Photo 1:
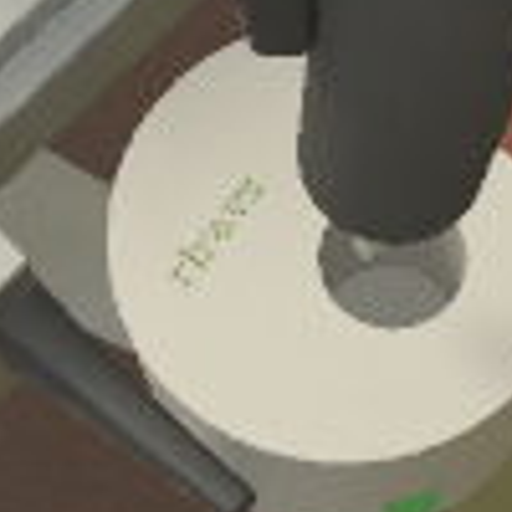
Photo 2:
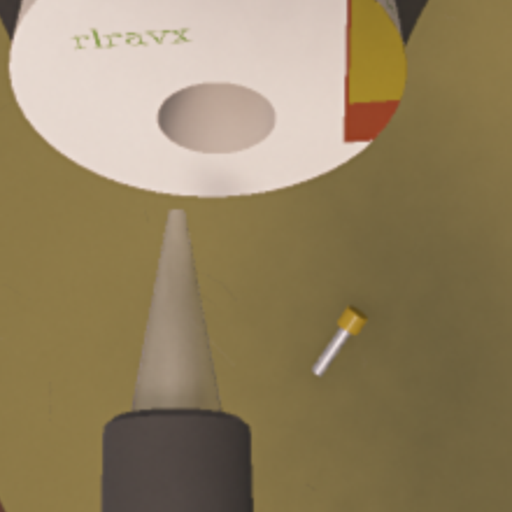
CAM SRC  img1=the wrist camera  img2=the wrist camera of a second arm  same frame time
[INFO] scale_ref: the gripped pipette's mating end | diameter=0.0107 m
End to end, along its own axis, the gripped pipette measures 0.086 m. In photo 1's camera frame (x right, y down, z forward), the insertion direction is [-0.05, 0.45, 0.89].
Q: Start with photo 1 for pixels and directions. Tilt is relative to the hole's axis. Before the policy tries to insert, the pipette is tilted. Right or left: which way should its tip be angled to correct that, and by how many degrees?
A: Right, 4 degrees

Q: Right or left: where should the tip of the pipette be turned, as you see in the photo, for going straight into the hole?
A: right

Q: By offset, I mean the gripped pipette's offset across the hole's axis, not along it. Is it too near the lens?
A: Yes

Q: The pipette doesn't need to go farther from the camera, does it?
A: Yes, it does.

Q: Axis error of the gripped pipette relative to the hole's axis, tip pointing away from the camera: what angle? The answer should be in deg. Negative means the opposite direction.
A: 1

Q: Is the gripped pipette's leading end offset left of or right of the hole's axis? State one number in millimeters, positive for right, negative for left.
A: -3
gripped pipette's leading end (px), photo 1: (367, 250)
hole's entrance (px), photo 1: (392, 257)
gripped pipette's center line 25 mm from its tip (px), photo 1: (389, 166)
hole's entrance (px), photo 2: (216, 120)
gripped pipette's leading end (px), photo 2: (176, 212)
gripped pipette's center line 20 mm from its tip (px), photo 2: (176, 363)
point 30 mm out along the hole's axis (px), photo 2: (215, 323)
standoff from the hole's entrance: 14 mm
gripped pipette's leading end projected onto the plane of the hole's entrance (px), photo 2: (180, 122)
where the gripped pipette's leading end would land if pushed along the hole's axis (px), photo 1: (367, 294)
